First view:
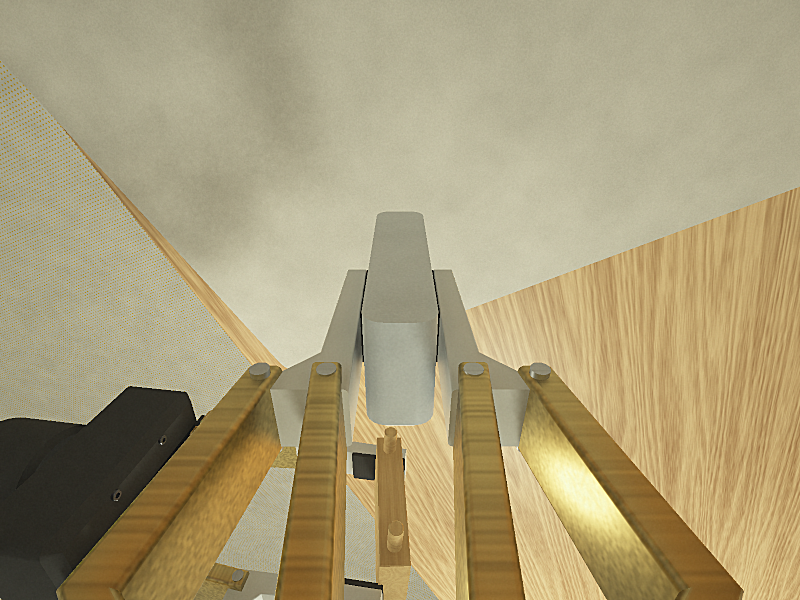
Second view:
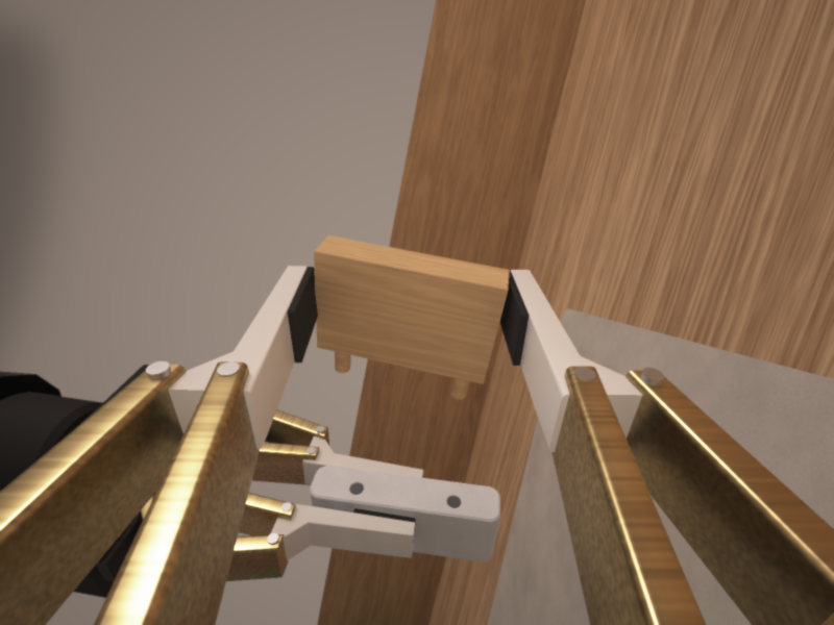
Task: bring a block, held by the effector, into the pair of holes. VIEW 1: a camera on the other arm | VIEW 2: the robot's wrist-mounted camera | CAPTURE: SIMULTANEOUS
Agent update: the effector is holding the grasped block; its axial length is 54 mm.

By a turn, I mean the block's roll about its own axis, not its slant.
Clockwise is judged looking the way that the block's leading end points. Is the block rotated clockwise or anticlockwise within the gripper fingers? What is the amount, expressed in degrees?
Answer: clockwise, 12 degrees

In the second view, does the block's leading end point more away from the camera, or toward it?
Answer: away

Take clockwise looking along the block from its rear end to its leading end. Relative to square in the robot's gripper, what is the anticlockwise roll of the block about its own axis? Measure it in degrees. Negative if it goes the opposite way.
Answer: -12
